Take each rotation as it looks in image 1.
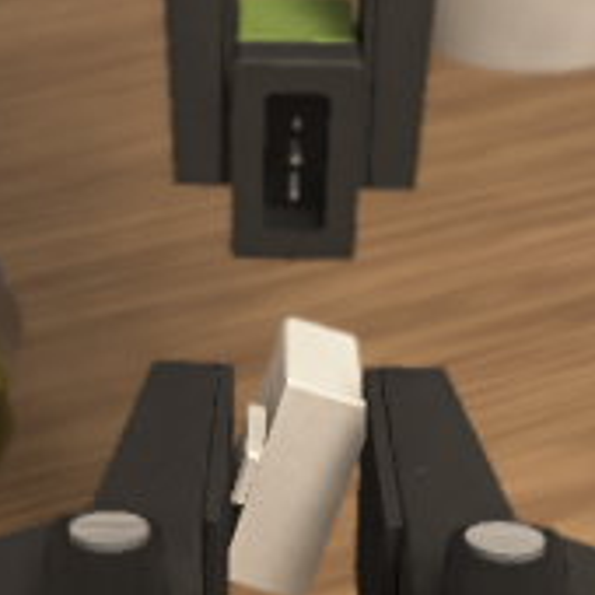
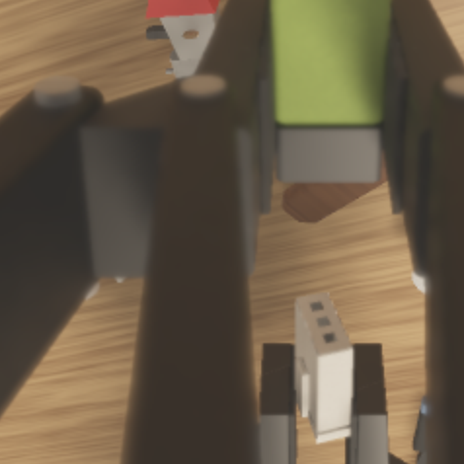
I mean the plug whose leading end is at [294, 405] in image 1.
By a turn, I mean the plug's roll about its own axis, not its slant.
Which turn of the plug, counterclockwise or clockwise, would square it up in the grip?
Counterclockwise
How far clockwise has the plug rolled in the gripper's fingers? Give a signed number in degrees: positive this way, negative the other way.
17
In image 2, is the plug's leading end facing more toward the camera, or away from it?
Toward
